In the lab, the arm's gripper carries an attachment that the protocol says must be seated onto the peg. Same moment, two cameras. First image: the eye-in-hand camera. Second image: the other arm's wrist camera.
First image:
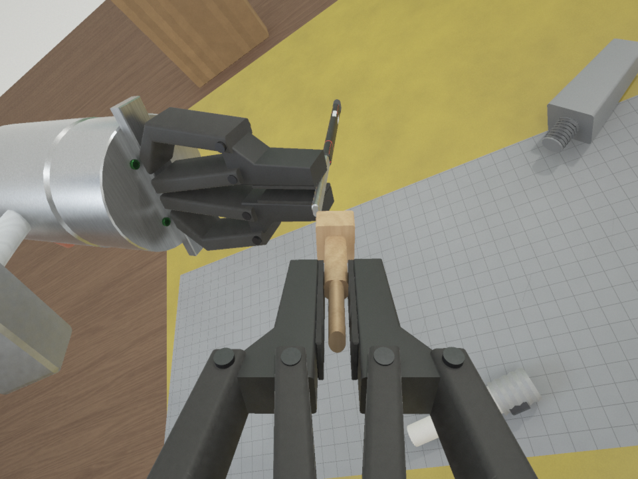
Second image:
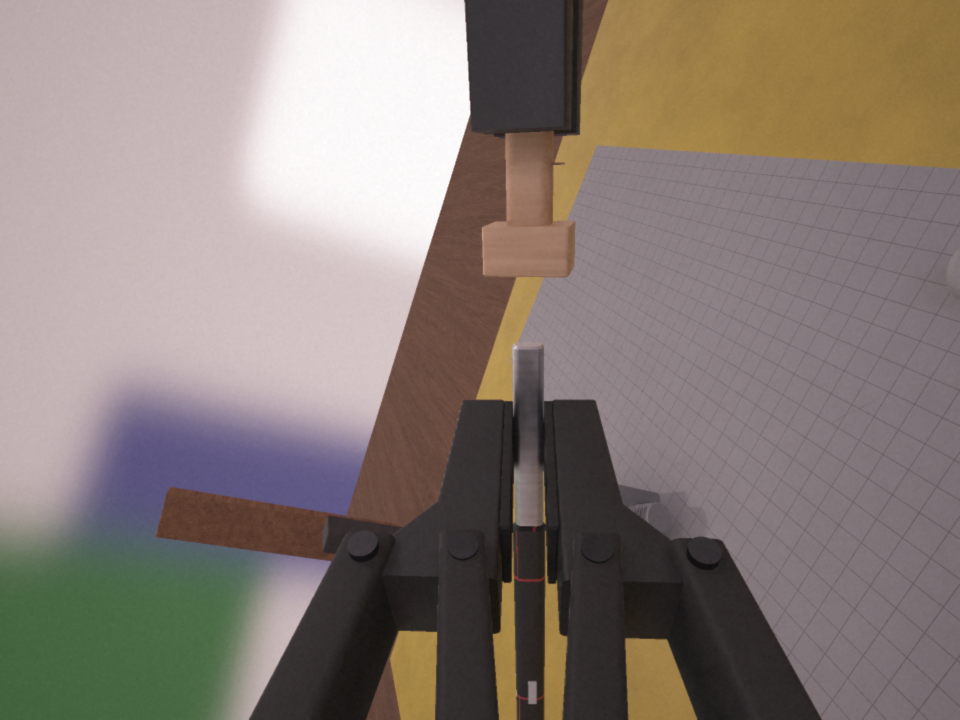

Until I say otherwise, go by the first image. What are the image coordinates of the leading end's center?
[335, 229]
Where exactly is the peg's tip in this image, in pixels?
[316, 211]
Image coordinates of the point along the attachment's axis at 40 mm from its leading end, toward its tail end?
[336, 313]
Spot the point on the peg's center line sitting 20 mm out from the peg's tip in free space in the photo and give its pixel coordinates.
[309, 243]
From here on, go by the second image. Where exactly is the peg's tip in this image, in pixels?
[528, 344]
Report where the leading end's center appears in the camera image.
[530, 271]
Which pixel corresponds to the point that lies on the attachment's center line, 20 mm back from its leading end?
[529, 164]
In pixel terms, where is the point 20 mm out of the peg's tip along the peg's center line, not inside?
[527, 240]
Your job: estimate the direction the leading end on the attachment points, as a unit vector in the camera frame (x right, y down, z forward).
[0.03, 0.95, 0.31]
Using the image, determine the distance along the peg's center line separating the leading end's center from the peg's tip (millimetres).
12.1 mm
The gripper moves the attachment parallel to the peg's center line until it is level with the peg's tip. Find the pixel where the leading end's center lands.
[530, 329]
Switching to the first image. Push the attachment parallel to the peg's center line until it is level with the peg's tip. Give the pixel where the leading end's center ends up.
[337, 210]
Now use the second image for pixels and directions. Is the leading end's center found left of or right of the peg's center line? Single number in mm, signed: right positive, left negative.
0.5
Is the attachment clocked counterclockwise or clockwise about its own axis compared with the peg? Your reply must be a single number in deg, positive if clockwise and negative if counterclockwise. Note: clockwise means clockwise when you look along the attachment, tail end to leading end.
9.5
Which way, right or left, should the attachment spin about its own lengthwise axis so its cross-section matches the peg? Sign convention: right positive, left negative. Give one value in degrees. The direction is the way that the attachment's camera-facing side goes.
9.5
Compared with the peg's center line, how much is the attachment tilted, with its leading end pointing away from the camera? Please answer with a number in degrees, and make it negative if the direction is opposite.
-5.0
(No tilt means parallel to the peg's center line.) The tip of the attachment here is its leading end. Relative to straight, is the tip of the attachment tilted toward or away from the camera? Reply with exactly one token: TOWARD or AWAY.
TOWARD
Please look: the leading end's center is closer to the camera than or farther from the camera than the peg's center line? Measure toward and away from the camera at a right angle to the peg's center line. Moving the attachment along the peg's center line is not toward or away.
farther
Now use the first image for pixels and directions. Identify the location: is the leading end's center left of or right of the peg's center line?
right
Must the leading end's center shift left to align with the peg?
yes
